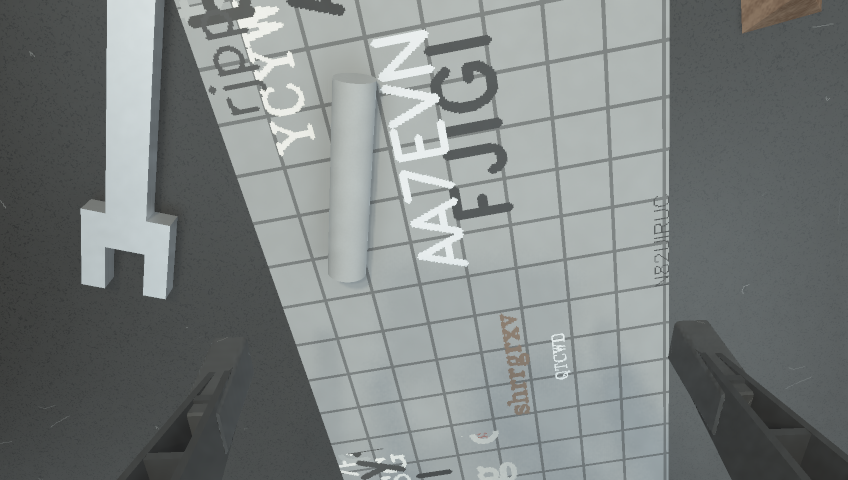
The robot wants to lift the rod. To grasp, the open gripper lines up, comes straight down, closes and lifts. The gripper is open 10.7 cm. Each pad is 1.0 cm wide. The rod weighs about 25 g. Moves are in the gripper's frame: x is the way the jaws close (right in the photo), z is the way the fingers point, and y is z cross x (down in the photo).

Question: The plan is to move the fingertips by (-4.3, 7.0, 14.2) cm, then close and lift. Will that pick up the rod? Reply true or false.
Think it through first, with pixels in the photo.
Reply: Open fingertips: (251, 290) and (460, 283)
Their height above the table: 0.8 cm
Way in: clear.
Between the pads: nothing. They close 0.4 cm to the side of it.
Answer: false
